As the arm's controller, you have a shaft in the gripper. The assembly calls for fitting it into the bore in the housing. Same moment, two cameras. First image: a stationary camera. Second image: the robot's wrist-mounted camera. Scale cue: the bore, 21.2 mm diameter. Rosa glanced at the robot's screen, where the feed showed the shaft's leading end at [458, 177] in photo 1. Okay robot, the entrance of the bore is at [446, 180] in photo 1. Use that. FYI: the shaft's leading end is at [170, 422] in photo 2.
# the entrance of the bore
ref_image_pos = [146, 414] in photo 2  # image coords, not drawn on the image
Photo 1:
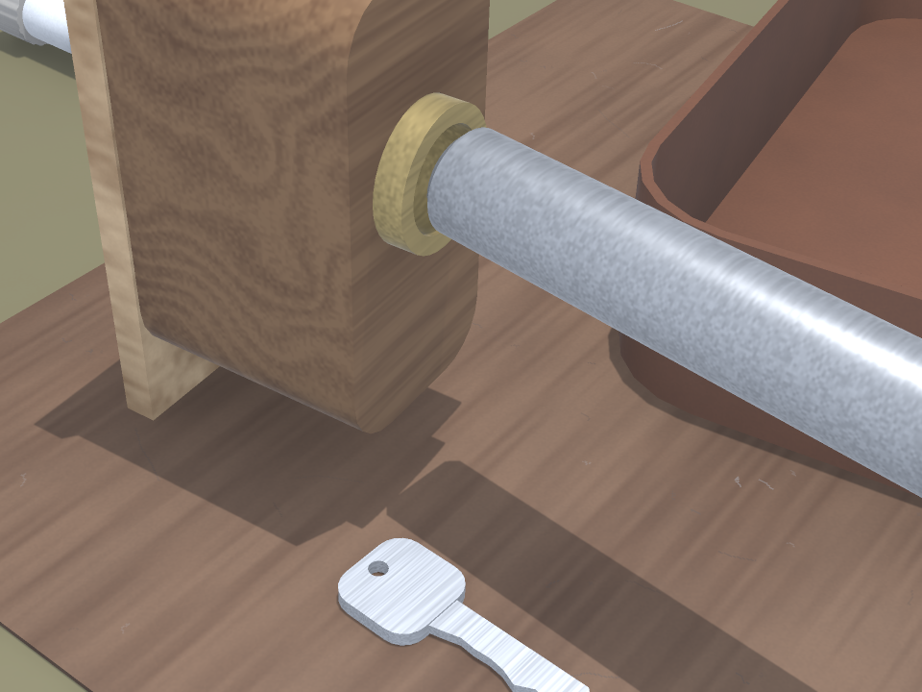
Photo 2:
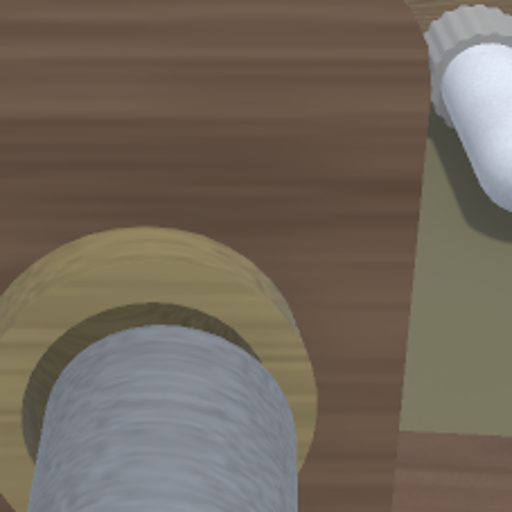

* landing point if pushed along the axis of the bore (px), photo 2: [167, 411]
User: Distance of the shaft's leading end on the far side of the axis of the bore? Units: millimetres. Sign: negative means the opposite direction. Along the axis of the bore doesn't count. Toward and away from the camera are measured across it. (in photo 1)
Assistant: +1.2
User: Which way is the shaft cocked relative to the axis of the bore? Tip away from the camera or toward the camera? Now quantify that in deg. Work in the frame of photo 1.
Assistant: away, 8°
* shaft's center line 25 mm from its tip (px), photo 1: [566, 233]
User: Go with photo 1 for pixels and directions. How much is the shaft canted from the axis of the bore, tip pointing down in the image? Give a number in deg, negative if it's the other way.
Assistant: -6
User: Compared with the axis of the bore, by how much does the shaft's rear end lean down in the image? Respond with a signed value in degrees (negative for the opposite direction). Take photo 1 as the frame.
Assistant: +6
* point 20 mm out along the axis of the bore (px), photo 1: [542, 214]
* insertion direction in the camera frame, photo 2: [-0.02, -0.30, 0.95]
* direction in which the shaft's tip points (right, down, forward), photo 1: [-0.74, -0.44, 0.51]
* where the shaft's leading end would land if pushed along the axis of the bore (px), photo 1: [451, 174]
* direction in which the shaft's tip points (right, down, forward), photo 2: [0.16, -0.30, 0.94]
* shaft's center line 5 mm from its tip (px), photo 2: [167, 457]
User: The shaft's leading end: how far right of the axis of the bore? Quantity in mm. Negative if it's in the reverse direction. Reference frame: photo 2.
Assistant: +1.7
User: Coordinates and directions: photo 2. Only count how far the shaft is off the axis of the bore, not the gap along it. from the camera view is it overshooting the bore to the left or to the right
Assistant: to the right
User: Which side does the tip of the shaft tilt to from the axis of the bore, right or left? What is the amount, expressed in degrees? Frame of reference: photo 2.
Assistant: right, 10°
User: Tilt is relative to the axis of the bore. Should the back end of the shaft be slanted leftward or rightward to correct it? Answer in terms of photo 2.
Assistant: It should be slanted rightward.
